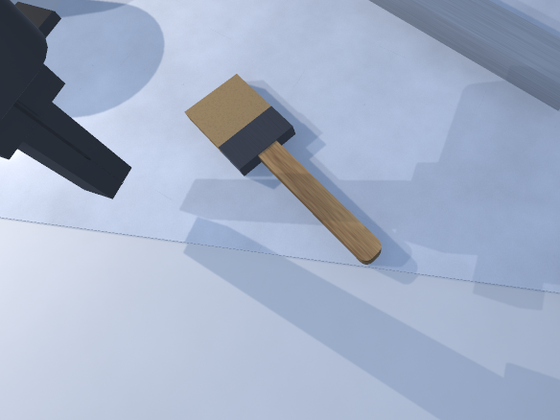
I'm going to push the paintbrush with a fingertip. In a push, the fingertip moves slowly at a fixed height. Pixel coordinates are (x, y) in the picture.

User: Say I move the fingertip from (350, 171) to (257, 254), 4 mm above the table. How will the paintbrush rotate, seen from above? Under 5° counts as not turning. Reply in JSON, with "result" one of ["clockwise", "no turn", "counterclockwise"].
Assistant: {"result": "clockwise"}
